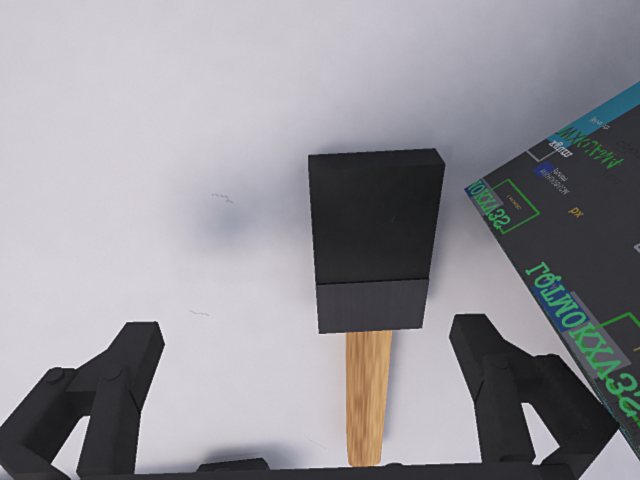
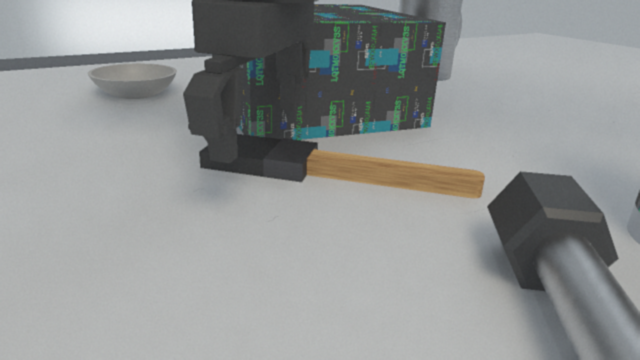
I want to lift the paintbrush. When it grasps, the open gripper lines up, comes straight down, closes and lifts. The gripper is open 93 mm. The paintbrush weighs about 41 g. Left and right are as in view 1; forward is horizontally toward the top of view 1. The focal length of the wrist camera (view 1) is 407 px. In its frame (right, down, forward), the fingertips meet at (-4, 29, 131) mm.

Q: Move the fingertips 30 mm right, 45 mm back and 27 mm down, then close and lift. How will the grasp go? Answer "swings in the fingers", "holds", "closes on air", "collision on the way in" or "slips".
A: holds
